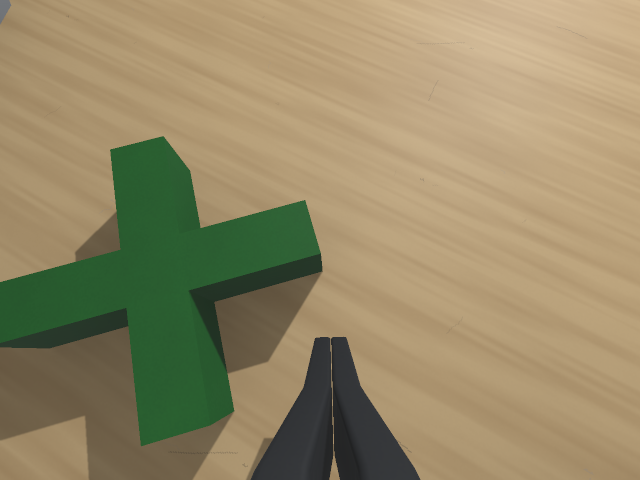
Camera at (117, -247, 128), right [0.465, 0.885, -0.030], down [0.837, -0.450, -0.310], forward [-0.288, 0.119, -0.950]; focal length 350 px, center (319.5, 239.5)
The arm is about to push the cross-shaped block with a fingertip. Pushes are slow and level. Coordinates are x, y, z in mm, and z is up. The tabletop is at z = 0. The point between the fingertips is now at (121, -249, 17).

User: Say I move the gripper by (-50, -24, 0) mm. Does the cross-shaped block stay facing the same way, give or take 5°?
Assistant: No.

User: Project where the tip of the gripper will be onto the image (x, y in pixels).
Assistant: (195, 261)
